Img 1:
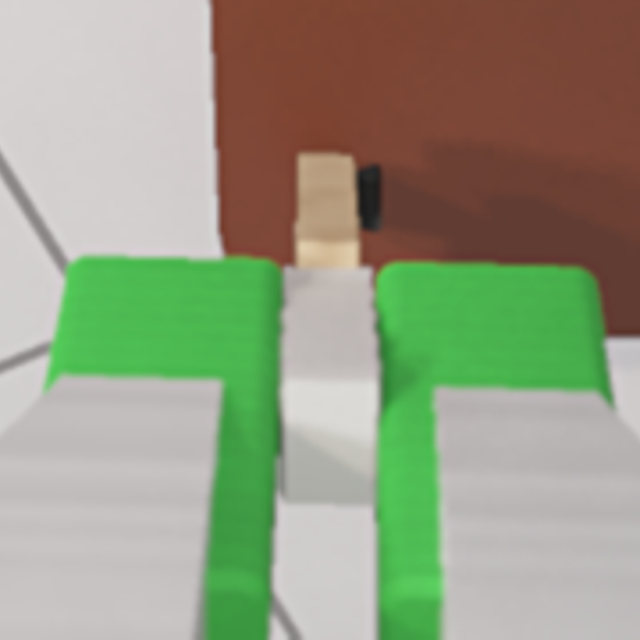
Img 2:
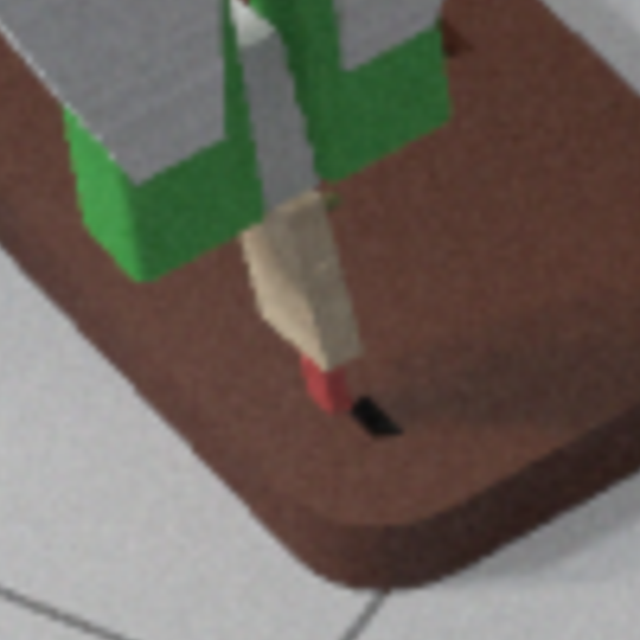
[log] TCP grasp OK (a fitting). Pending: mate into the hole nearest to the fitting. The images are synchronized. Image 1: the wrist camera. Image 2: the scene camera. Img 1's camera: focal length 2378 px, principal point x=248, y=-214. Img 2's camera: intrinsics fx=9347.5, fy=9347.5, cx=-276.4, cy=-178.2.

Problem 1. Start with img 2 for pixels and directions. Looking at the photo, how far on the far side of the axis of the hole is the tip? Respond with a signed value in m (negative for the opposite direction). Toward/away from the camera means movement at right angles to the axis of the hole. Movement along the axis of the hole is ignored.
0.0001

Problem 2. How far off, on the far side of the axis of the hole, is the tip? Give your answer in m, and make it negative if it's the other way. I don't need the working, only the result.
0.0001

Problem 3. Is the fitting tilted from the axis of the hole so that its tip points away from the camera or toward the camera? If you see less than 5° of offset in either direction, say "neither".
toward

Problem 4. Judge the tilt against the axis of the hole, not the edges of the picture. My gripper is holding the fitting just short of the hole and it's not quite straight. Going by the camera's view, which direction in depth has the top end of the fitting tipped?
Away from the camera

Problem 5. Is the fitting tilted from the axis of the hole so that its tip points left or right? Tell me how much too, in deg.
right, 7°
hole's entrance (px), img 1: x=364, y=199
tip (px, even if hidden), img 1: x=323, y=197
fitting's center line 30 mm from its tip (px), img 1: x=330, y=436
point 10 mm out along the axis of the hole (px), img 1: x=371, y=304
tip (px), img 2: x=330, y=401
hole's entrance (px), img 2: x=373, y=419
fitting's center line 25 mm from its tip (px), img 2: x=249, y=97
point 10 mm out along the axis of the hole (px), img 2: x=361, y=315
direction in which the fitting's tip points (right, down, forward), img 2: [0.24, 0.82, 0.51]
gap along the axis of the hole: 0.0021 m
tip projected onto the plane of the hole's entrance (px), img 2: x=332, y=422
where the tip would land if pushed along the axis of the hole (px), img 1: x=322, y=177

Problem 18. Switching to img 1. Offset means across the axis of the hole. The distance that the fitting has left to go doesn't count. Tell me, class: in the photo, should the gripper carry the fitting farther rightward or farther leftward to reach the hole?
It should carry it farther rightward.

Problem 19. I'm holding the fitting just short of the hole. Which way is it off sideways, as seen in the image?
Left.
